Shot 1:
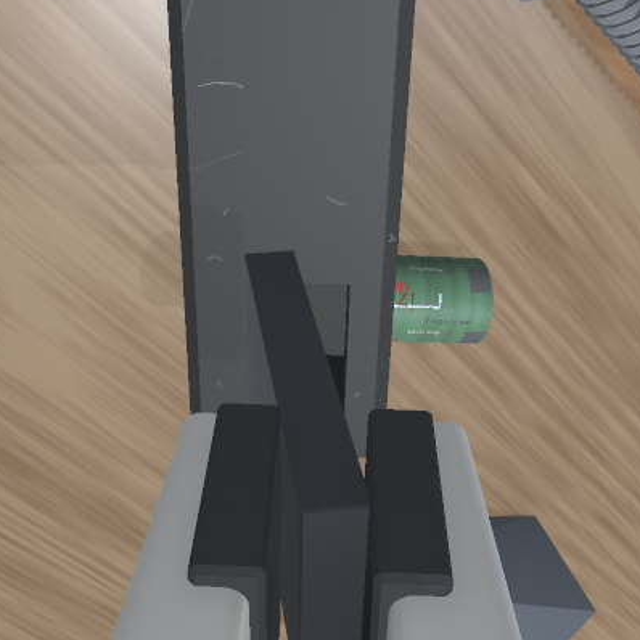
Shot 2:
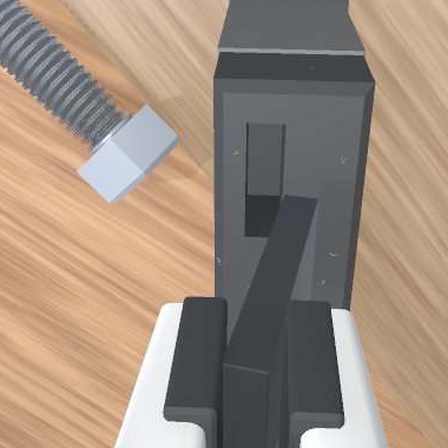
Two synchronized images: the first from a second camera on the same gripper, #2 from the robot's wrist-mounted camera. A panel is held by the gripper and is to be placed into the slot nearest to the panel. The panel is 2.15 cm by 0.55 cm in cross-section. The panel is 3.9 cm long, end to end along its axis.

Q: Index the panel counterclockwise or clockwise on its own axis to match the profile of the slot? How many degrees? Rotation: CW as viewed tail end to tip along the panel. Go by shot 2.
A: 0°
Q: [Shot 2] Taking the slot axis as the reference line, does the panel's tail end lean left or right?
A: left
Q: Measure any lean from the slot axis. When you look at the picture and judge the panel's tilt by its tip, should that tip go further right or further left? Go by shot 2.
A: The tip should go further left.
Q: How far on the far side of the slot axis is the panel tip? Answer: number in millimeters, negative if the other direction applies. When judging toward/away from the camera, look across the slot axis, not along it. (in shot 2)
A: 9.5
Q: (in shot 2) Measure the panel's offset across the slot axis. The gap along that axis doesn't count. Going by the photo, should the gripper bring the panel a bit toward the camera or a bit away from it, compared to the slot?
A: A bit toward the camera, 9.5 mm.
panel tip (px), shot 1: (269, 330)
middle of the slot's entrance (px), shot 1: (321, 357)
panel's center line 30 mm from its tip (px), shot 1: (312, 520)
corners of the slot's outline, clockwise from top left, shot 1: (296, 283), (350, 284), (344, 426), (295, 424)
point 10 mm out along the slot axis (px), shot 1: (319, 408)
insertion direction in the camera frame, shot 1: [0.04, -0.47, 0.88]
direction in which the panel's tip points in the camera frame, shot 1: [-0.16, -0.46, 0.88]
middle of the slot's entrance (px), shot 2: (264, 183)
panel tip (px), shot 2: (298, 250)
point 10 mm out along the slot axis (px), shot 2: (263, 212)
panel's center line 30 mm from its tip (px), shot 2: (260, 378)
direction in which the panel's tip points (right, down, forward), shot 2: [0.24, -0.44, 0.86]
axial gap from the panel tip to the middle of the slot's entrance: 7.1 mm
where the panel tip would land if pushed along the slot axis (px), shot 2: (296, 228)
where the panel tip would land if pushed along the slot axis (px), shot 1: (273, 297)
